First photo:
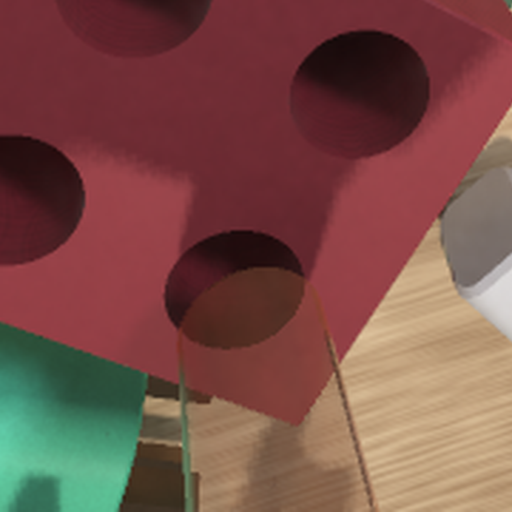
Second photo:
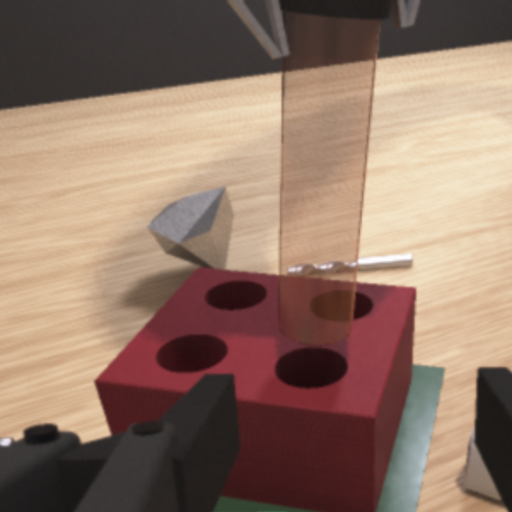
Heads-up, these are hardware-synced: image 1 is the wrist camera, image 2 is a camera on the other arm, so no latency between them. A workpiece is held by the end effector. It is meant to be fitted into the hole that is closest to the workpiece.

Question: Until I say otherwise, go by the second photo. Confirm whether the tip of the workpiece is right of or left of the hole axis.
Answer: right

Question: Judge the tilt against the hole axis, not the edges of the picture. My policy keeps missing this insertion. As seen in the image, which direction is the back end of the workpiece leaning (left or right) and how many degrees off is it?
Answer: Right, 6 degrees

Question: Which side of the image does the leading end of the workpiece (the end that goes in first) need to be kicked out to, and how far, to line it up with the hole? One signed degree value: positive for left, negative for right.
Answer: -6°

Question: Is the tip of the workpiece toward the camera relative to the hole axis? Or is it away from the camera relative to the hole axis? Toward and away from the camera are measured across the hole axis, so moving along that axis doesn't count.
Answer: away

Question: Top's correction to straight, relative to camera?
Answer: 2° toward the camera.
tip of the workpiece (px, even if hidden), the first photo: (251, 327)
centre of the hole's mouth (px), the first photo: (235, 290)
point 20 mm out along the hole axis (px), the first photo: (235, 390)
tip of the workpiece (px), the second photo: (314, 329)
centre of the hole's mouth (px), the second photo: (311, 366)
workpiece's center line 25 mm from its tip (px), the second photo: (319, 250)
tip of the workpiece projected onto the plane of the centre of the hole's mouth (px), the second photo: (316, 360)
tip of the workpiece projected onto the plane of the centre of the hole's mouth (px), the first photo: (250, 274)
